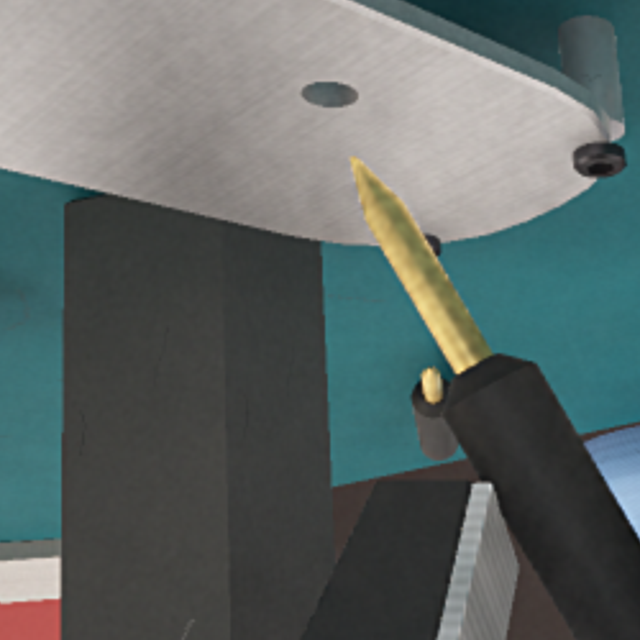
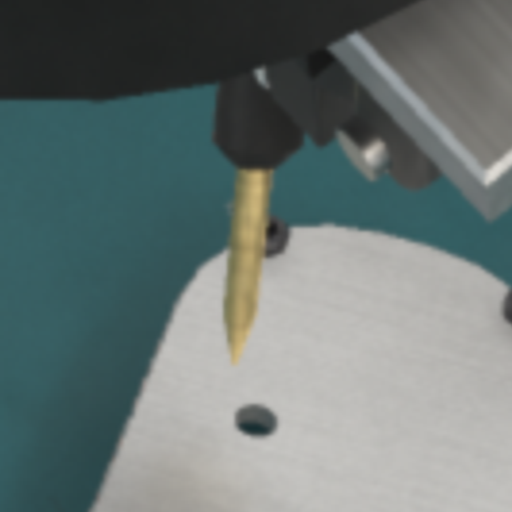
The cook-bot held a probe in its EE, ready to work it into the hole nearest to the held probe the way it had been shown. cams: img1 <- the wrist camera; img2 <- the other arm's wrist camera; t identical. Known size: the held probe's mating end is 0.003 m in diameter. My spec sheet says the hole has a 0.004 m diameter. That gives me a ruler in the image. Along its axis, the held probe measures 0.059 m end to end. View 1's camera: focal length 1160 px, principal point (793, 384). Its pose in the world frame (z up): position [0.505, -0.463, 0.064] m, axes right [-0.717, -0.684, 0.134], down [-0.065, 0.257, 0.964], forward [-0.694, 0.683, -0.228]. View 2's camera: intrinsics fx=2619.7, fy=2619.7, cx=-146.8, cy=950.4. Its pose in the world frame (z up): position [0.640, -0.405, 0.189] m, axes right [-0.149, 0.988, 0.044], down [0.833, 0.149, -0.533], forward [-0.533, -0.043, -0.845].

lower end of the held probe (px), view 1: (352, 157)
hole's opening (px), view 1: (330, 94)
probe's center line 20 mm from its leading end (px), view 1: (497, 401)
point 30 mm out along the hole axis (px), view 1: (348, 495)
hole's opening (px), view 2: (256, 420)
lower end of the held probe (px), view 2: (234, 364)
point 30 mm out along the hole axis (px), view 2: (321, 154)
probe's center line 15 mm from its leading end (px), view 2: (252, 190)
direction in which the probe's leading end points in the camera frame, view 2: [-0.03, 0.86, 0.51]
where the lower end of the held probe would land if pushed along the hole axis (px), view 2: (222, 415)
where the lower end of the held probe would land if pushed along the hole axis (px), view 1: (348, 77)
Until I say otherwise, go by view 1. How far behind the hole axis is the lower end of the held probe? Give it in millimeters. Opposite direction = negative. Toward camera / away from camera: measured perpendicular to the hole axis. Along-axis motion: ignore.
-2.7
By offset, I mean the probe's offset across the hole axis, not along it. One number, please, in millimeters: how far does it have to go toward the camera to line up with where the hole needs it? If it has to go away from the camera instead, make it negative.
-2.7 mm
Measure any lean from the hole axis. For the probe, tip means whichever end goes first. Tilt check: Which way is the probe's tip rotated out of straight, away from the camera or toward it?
The tip is rotated 7° toward the camera.
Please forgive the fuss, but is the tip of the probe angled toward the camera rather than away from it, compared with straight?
Yes
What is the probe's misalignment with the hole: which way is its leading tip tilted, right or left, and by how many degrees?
Left, 26 degrees
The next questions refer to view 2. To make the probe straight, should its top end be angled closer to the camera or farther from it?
It should be angled closer to the camera.
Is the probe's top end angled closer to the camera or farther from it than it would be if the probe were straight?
It's angled farther from the camera.
